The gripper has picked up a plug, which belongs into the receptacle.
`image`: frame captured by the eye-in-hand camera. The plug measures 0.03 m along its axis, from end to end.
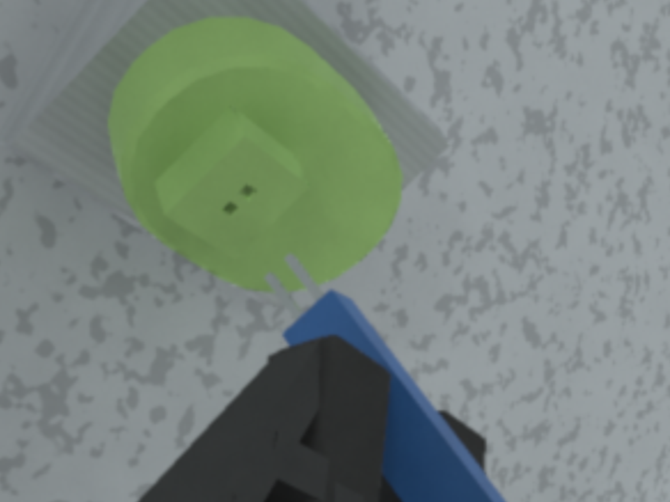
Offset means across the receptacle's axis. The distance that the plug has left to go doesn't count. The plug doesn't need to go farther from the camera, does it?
Yes, it does.
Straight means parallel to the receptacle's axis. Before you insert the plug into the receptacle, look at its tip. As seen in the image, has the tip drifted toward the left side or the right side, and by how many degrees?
The left side, 12 degrees
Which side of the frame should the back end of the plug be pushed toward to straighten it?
Left
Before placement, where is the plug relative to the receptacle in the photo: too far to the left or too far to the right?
It's too far to the right.
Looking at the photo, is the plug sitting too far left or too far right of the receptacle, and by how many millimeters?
Too far right, 1 mm
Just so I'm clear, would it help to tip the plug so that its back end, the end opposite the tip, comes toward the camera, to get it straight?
Yes
